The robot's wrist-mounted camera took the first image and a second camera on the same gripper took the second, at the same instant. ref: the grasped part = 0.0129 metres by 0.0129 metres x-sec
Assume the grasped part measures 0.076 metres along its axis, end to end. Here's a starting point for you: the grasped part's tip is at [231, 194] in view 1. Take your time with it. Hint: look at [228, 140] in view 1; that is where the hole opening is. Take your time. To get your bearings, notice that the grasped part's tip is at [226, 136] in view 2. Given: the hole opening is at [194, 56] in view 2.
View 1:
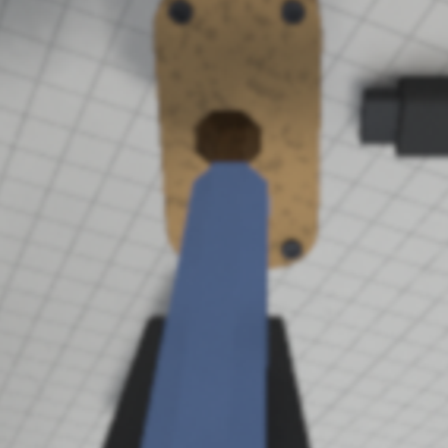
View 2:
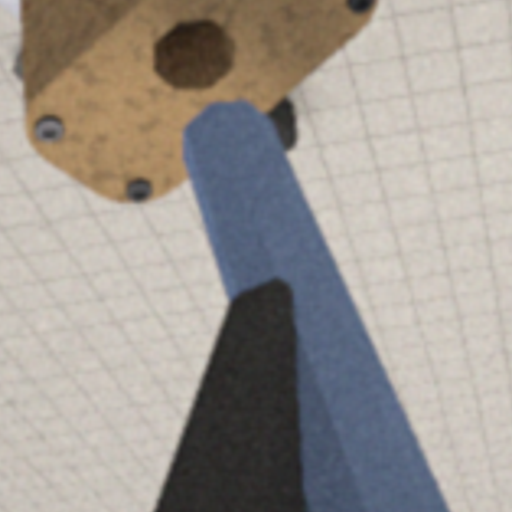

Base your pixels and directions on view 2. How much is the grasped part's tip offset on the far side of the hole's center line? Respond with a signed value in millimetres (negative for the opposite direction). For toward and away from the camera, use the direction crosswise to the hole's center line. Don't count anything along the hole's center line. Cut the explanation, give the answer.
1.5
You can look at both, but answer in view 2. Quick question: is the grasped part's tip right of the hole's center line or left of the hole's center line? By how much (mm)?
Right, 0.8 mm
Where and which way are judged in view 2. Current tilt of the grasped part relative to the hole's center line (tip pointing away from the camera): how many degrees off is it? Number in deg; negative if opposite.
1
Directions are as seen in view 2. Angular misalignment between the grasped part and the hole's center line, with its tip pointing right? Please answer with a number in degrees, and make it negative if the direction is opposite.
-2
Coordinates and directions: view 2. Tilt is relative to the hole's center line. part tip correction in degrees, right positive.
2
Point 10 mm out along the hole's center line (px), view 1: [225, 164]
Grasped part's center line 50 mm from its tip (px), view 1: [211, 391]
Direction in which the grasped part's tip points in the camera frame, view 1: [-0.02, -0.39, 0.92]
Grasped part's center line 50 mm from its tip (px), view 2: [325, 394]
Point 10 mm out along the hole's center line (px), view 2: [205, 89]
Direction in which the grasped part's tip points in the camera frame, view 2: [-0.35, -0.52, 0.78]
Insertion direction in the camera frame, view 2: [-0.32, -0.53, 0.78]
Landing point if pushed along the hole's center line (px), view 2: [202, 62]
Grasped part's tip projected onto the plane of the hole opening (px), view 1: [237, 139]
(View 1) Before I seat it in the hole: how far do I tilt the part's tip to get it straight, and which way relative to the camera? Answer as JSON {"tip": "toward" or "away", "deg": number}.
{"tip": "toward", "deg": 2}
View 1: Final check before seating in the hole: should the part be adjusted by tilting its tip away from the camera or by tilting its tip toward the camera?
It should be adjusted by tilting its tip 2° toward the camera.
